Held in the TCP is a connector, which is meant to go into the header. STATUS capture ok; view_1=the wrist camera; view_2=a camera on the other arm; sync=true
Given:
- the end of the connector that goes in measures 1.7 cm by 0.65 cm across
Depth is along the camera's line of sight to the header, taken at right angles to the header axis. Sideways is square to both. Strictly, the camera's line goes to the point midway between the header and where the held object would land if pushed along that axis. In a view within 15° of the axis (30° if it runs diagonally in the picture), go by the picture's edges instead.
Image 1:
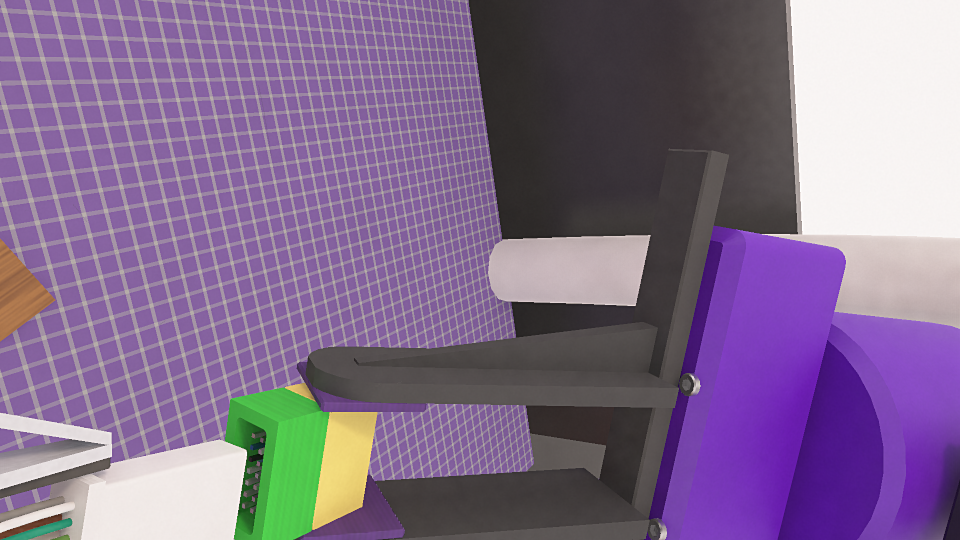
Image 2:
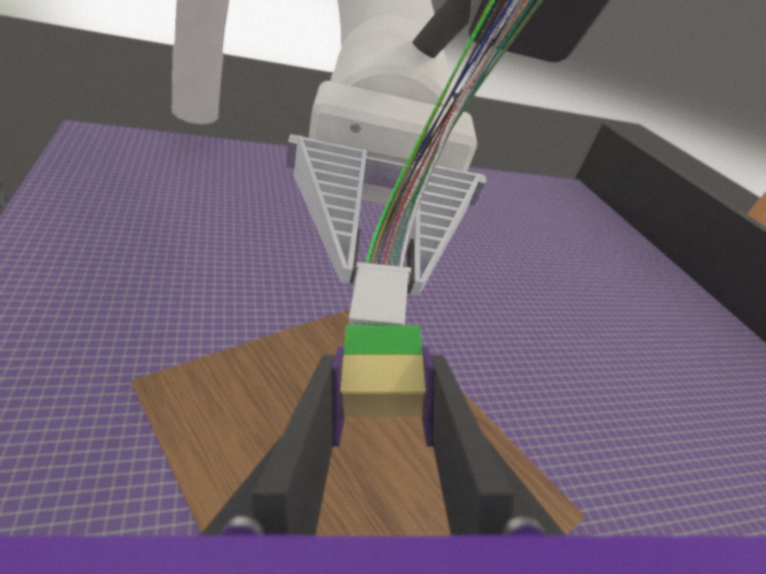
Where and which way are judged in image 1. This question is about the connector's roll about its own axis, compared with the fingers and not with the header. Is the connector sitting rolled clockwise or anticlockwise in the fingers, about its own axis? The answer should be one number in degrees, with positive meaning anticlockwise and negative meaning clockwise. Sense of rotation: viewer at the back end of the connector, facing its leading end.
-9
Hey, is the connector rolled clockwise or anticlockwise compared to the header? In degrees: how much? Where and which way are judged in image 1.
anticlockwise, 3 degrees
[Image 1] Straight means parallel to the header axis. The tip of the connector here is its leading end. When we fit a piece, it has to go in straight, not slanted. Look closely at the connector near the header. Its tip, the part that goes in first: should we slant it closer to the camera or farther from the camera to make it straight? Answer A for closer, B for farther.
A
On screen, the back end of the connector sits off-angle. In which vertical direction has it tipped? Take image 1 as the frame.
Up
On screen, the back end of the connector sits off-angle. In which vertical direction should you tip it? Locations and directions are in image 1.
Down
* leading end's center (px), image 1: (225, 498)
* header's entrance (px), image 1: (244, 476)
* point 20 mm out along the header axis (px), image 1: (119, 519)
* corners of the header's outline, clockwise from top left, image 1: (237, 416), (267, 431), (252, 537), (223, 518)
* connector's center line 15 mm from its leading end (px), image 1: (135, 527)
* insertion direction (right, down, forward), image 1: [0.52, -0.02, 0.85]
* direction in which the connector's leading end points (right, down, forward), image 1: [0.45, 0.05, 0.89]
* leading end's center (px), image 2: (376, 327)
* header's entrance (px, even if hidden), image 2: (383, 339)
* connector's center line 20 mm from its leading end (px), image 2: (381, 282)
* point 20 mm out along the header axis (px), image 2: (383, 294)
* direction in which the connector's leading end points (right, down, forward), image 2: [-0.09, 0.71, -0.70]
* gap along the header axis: 0.004 m
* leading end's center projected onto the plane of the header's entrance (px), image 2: (375, 337)
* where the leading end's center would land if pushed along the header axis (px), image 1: (246, 490)
